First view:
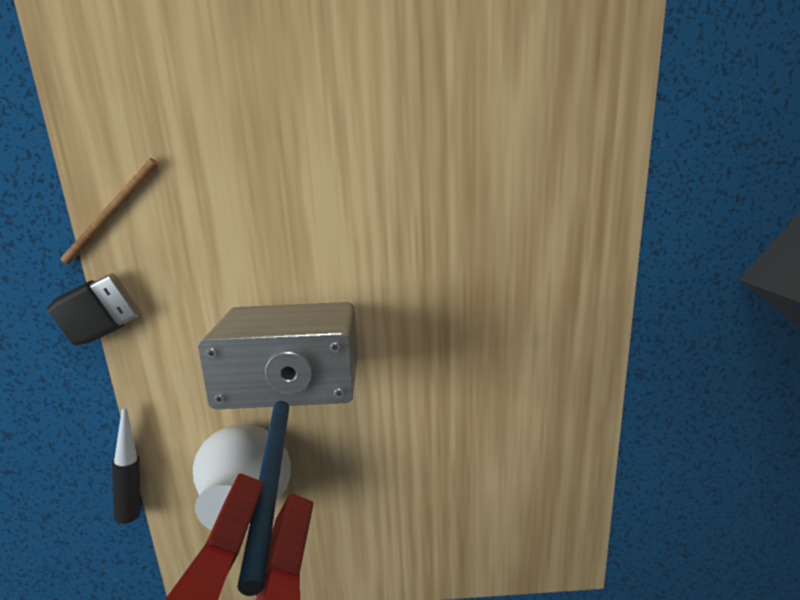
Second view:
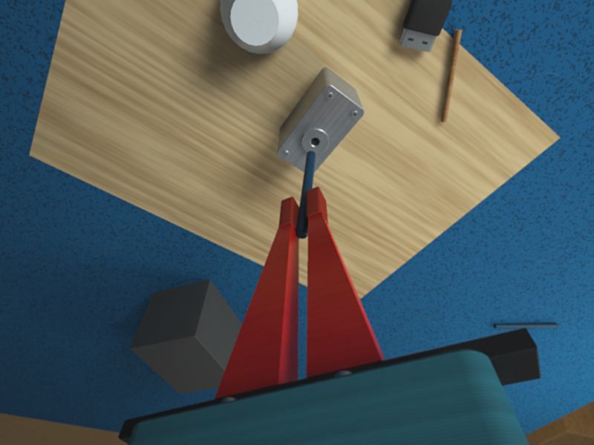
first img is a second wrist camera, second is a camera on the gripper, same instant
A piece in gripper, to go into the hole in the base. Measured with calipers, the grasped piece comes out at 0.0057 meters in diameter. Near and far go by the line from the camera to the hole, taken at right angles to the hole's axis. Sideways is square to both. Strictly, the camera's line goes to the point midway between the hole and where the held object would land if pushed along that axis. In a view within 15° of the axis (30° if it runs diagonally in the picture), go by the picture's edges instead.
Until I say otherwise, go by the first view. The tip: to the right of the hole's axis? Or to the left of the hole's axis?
right

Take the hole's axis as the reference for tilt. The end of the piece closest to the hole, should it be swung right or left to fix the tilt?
It should be swung right.

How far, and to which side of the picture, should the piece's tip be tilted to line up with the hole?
6° to the right

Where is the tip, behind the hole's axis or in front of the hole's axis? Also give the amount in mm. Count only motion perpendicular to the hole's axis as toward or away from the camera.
3 mm behind
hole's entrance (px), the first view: (288, 373)
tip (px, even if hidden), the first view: (281, 406)
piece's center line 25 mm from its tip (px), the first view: (274, 450)
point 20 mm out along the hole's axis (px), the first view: (277, 399)
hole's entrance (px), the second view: (315, 142)
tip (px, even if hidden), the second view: (311, 154)
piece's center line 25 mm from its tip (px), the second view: (308, 177)
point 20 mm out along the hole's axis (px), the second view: (316, 156)
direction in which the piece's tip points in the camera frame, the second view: [0.10, -0.66, 0.74]
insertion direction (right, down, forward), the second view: [0.01, -0.62, 0.79]
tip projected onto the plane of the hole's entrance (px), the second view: (310, 140)
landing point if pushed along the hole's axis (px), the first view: (291, 381)

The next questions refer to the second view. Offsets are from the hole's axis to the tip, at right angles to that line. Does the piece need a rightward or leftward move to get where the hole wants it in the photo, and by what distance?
Rightward, 3 mm

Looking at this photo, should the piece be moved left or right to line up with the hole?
It should be moved right.
